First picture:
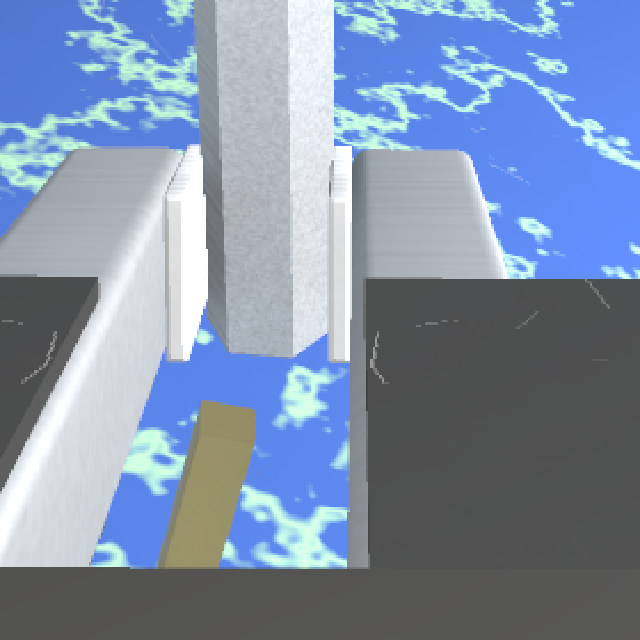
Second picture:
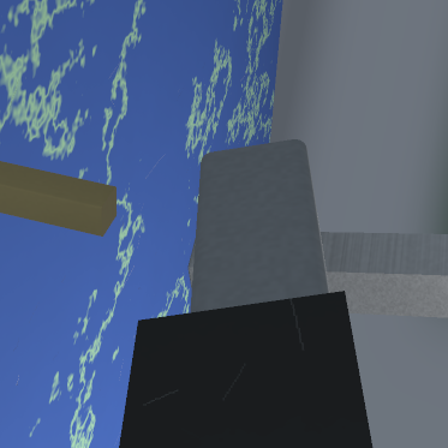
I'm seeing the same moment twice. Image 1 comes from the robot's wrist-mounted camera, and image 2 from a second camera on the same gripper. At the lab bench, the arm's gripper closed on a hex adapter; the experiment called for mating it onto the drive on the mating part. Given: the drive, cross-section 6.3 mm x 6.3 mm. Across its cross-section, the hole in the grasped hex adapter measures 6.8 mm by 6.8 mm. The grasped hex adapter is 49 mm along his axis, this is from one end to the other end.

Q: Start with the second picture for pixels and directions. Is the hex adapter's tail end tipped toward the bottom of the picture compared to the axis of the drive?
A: no
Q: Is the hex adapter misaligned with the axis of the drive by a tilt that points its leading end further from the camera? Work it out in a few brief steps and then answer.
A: If it were straight, the hex adapter would be seen about 78° from end-on
It's seen about 69° from end-on
Its tail end leans 78 - 69 = 9° nearer to the camera, so its leading end points further from the camera
Final answer: yes
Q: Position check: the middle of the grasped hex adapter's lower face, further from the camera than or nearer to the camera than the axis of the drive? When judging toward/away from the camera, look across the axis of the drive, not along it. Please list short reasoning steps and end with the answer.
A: The second picture: leading end at (202, 267), drive at (109, 211)
The first picture: leading end at (270, 325), drive at (227, 421)
Let g be the gap along the axis, d the offset away from the second picture's camera, and s the offset downward in the second picture
s ≈ 5.4 mm
In the second picture it looks 16.2 mm out along the axis: 0.95 g + 0.31 d - 0.01 s = 16.2
In the first picture it looks 1.5 mm across the axis (right is positive): 0.55 d + 0.84 s = 1.5
Solving: g = 18.9 mm, d = -5.5 mm
Final answer: nearer
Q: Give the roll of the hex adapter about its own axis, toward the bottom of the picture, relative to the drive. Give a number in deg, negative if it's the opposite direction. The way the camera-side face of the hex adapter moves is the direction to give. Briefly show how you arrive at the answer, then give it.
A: Across its leading end, its midline runs from (194, 303) to (211, 234)
Matched to the drive, that would run from (190, 294) to (214, 243)
So it's rolled about 20° toward the bottom of the picture
Final answer: 20
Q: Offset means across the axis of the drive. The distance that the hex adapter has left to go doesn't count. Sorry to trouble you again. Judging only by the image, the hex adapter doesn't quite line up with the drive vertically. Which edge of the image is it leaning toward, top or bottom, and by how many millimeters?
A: Bottom, 5.4 mm
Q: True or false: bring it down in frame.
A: False
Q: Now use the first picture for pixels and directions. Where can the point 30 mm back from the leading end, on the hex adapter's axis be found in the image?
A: (264, 63)
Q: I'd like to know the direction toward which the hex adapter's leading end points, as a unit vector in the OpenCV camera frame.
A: [-0.01, 0.88, 0.48]
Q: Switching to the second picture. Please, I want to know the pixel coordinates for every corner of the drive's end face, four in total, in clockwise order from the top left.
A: (116, 185), (116, 215), (102, 237), (101, 207)
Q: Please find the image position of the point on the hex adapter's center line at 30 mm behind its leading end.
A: (395, 274)
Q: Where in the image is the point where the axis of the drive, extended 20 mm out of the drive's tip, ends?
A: (224, 237)
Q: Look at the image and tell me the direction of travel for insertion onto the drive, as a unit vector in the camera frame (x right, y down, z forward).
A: [-0.96, -0.19, 0.21]
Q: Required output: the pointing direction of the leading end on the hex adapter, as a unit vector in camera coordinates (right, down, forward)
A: [-0.94, 0.03, 0.33]
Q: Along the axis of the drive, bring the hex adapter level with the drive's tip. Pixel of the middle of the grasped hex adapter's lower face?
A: (91, 241)
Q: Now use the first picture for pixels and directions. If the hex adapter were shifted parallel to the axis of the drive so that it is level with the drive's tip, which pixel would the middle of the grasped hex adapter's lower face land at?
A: (230, 465)
